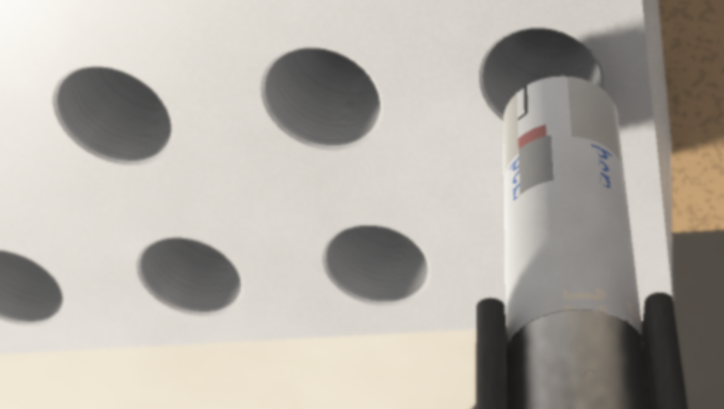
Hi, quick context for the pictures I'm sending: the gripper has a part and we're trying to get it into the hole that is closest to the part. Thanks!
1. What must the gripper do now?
Tilt the part's tail end 7 degrees to the left and 7 degrees toward the viewer, pivoting on its tip. Move the part 4 mm to the left and 2 mm toward the viewer. Then guide it straight in.
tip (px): (560, 119)
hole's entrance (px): (541, 82)
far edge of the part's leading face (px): (553, 160)
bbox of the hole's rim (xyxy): [482, 29, 600, 131]
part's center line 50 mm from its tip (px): (577, 375)
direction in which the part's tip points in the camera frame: [-0.05, -0.74, 0.67]
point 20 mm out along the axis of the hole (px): (530, 153)
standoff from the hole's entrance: 6 mm
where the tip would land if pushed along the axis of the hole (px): (563, 97)
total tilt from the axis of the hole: 10 degrees
